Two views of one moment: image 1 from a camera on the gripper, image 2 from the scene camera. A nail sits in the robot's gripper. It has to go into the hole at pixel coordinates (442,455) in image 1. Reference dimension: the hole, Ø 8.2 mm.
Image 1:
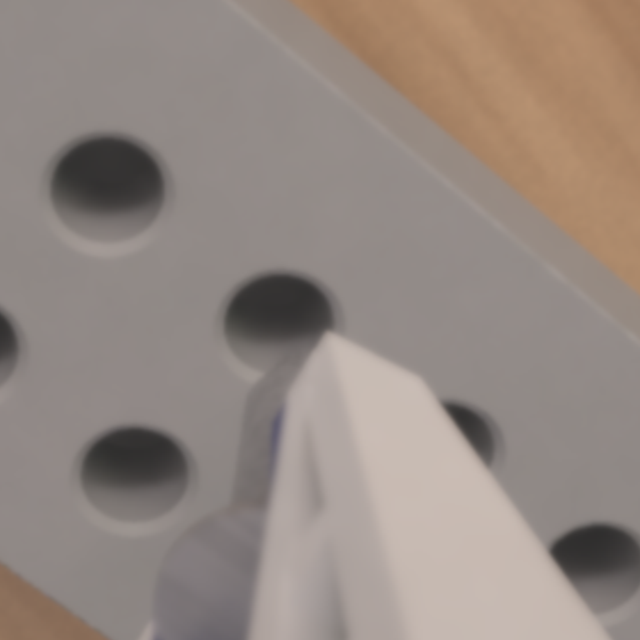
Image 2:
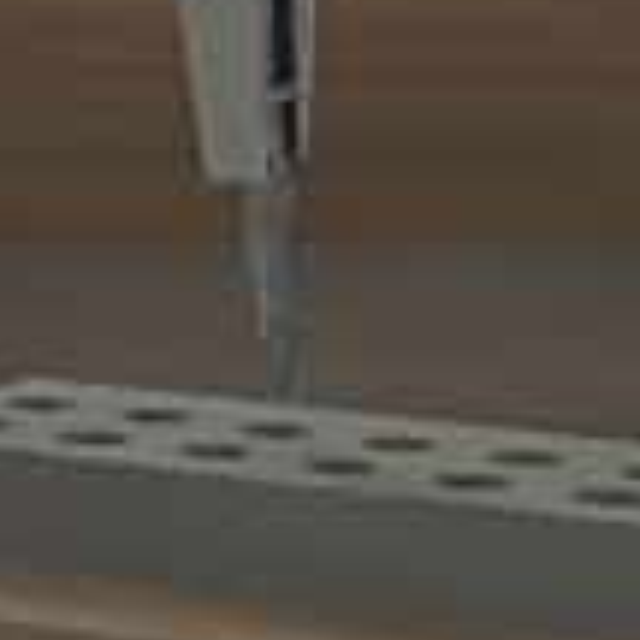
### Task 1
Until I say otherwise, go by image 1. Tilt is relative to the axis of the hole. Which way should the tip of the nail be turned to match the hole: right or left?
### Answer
Left

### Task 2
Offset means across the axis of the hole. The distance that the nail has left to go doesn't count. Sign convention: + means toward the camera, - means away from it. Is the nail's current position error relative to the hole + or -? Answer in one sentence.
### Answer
The error is +.

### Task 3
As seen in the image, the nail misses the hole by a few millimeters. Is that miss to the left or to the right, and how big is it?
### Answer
To the left, 9.3 mm

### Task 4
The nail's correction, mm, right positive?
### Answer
9.3 mm

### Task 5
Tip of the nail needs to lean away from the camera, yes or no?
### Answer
No

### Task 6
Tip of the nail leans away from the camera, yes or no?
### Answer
Yes

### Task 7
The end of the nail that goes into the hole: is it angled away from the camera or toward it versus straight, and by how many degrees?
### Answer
Away from the camera, 5°
